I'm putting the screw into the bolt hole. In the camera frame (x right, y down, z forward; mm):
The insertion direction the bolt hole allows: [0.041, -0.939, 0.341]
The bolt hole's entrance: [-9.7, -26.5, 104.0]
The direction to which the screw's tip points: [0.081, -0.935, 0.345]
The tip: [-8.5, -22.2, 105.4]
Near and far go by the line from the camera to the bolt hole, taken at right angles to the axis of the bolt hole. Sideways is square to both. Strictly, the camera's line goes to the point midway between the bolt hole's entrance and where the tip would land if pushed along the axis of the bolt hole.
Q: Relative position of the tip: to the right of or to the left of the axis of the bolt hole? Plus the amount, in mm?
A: 1.7 mm right
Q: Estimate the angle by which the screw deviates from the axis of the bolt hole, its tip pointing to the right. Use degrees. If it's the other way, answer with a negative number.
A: 2
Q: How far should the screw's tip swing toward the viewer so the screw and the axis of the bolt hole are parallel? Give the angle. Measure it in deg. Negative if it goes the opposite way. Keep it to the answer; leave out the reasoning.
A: 0
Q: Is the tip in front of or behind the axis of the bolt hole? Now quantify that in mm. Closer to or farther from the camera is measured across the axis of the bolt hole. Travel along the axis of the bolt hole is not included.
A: 2.7 mm behind
